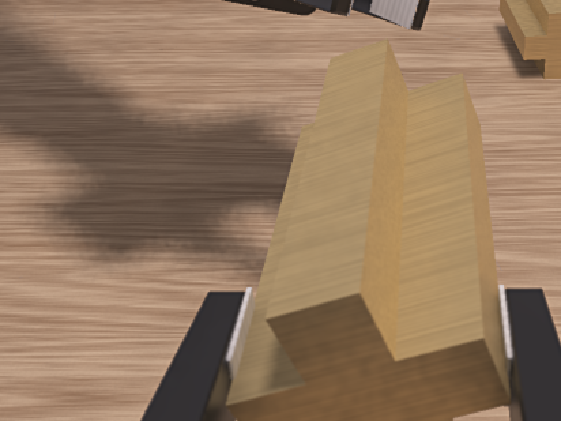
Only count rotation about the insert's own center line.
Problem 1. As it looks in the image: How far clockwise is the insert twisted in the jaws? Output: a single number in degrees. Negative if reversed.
-18.8
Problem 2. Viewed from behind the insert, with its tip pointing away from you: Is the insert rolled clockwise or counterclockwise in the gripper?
Counterclockwise
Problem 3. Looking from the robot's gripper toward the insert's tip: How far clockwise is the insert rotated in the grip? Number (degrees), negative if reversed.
-18.8
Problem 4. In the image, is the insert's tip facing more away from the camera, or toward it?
Away
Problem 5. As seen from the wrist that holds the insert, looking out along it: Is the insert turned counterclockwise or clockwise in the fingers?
Counterclockwise
